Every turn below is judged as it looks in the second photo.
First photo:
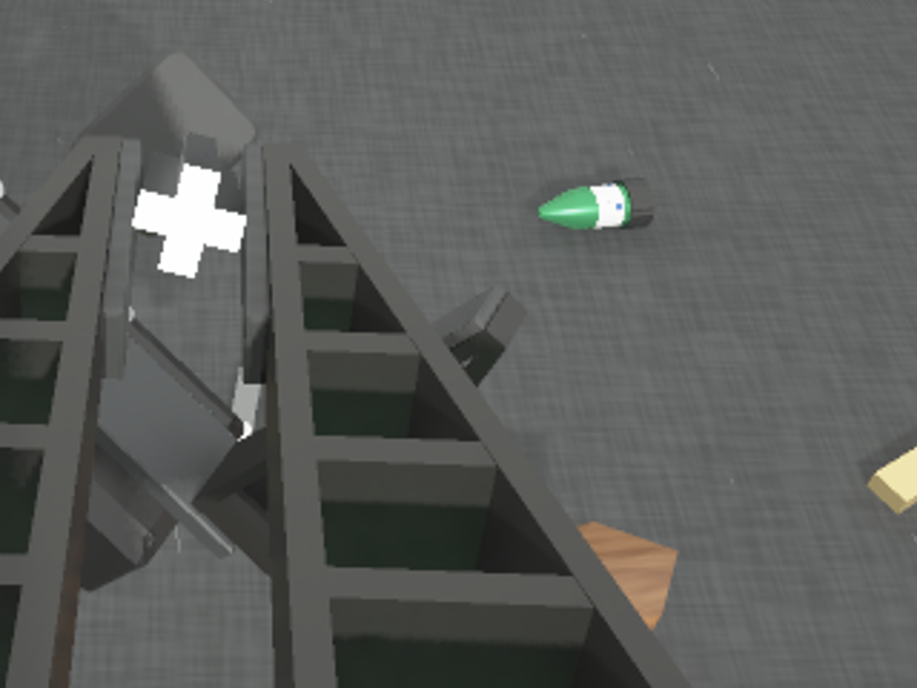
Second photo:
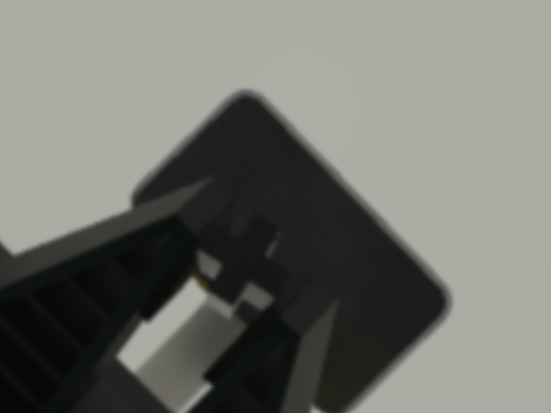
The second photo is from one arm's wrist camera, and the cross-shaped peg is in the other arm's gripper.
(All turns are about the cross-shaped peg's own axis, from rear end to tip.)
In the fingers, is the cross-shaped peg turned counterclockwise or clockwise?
Counterclockwise

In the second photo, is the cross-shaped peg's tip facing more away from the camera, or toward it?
Toward
